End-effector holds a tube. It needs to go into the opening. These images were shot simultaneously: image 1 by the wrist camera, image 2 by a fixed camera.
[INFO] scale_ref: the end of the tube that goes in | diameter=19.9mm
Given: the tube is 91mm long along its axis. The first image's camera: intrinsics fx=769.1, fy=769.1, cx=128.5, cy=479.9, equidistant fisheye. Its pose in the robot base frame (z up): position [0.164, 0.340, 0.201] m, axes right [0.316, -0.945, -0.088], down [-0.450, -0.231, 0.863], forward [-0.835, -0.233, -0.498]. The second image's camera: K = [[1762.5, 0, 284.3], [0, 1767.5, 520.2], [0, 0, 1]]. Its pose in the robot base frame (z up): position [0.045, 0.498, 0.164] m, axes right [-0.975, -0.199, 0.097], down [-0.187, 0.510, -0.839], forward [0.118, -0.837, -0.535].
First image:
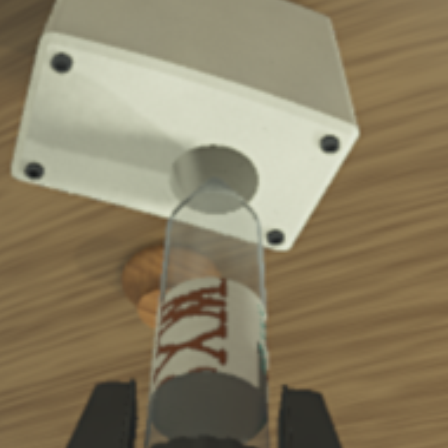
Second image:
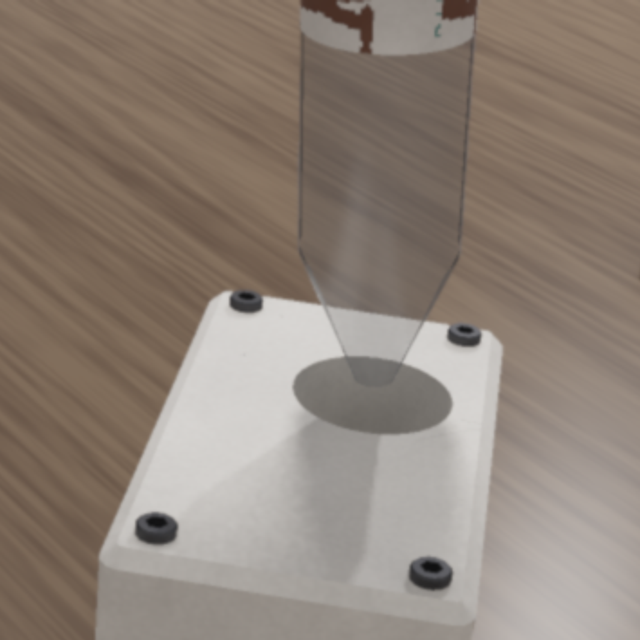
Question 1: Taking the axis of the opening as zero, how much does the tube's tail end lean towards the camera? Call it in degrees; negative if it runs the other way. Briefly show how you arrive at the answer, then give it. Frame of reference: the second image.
If it were straight, the tube would be seen about 63° from end-on
It's seen about 61° from end-on
Its tail end leans 63 - 61 = 2° closer to the camera, so its tip points farther from the camera
Answer: 2

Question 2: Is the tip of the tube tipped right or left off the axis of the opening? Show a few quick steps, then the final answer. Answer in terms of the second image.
Tip at (374, 377)
30 mm back along its center line: (382, 153)
If it were straight, that would be at (405, 152)
The difference has a component of 22.3 px left
At about 8.48 px/mm, that's 22.3 / 8.48 = 2.6 mm
Its tail end leans asin(2.6 / 30) = 5° that way, so its tip points right
Answer: Right
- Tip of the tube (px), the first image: (215, 186)
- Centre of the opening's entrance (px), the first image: (214, 180)
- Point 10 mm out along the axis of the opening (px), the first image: (213, 208)
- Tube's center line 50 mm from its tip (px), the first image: (211, 337)
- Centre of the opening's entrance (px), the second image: (372, 393)
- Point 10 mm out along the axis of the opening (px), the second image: (382, 323)
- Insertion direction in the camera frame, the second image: [-0.10, 0.84, 0.53]
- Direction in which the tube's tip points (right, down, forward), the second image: [-0.01, 0.83, 0.55]
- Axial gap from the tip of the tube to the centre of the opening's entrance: 2.1 mm
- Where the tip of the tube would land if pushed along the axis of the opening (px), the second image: (372, 392)
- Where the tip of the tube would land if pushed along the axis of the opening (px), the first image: (215, 180)
